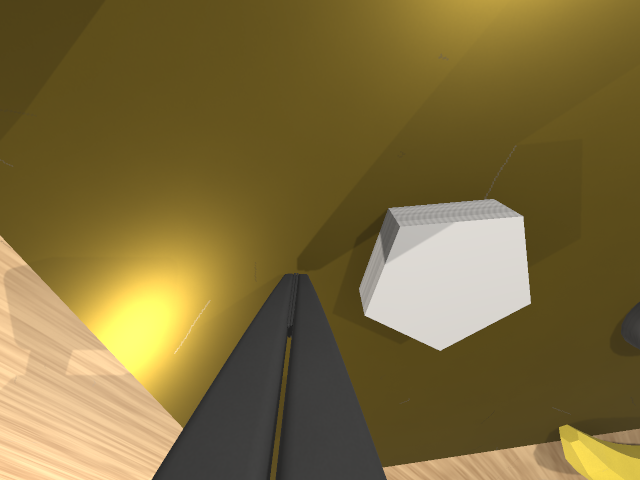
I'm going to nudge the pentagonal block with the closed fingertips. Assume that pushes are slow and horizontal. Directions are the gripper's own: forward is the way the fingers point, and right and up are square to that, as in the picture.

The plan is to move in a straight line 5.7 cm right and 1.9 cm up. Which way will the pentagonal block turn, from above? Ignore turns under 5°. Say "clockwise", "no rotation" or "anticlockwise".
clockwise
